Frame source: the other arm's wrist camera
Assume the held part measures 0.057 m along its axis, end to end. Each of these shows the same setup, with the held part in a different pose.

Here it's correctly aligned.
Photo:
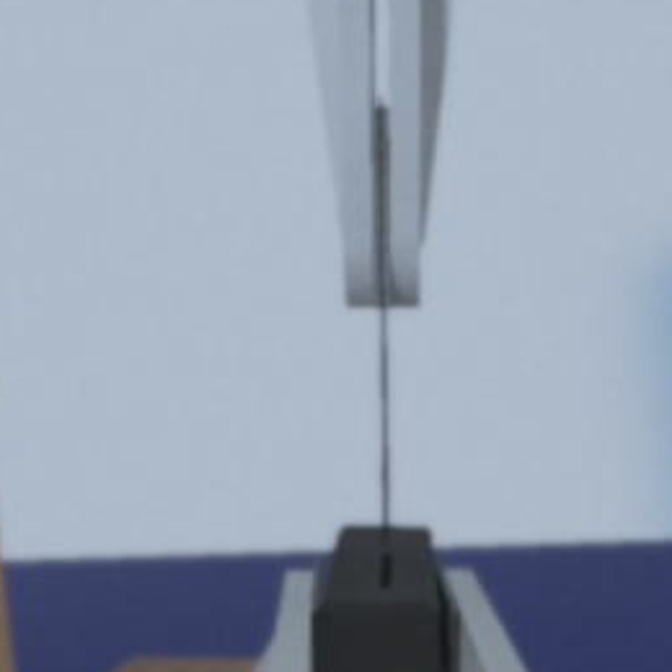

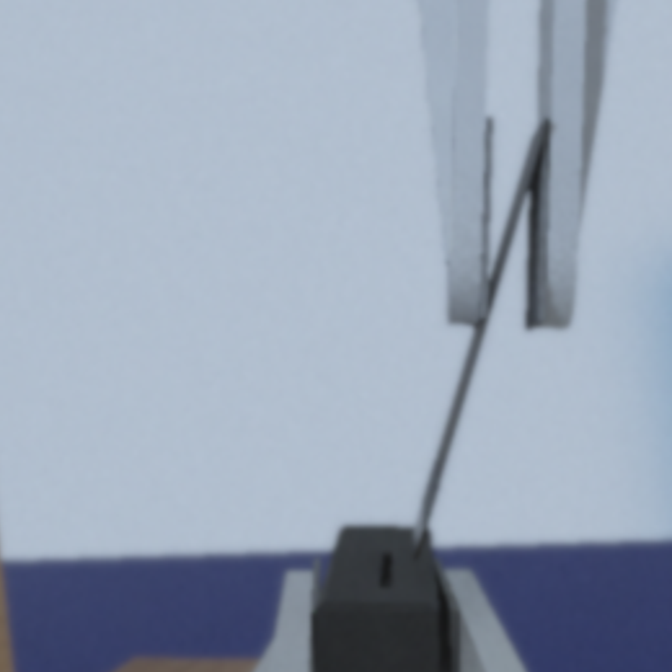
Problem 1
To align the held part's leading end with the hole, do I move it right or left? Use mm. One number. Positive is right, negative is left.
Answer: -3.9

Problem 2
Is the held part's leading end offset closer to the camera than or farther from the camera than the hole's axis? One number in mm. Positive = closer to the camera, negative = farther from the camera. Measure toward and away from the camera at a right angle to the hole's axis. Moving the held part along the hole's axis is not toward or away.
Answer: 2.4

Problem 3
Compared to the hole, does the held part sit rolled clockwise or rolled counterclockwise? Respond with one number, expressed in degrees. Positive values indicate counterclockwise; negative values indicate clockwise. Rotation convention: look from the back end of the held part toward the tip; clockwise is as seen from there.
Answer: 0

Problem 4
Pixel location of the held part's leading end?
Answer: [415, 542]

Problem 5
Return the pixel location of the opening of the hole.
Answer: [386, 568]

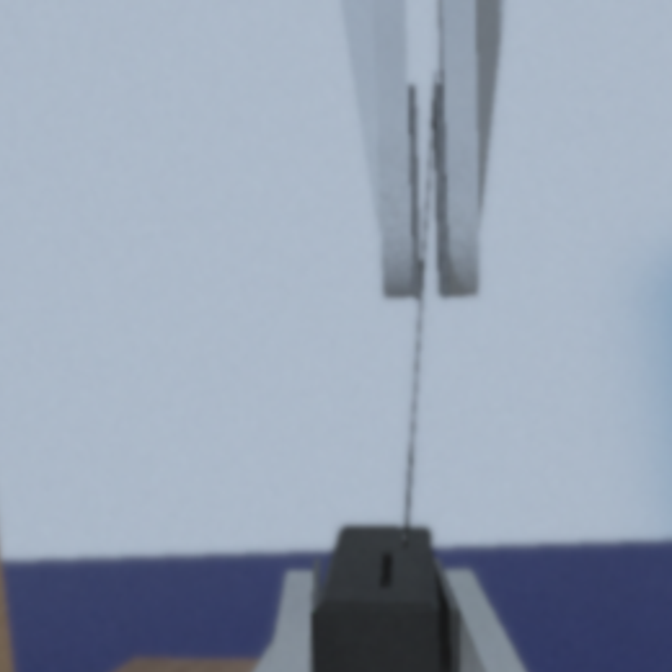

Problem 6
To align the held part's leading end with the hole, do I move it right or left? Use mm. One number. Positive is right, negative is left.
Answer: -2.5

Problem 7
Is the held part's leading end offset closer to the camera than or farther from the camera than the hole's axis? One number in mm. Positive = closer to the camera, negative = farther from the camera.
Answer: 9.8

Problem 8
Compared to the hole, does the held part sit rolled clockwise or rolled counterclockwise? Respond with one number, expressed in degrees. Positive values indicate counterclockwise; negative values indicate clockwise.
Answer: 0

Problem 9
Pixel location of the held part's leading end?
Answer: [405, 536]

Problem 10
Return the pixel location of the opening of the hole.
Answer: [386, 568]
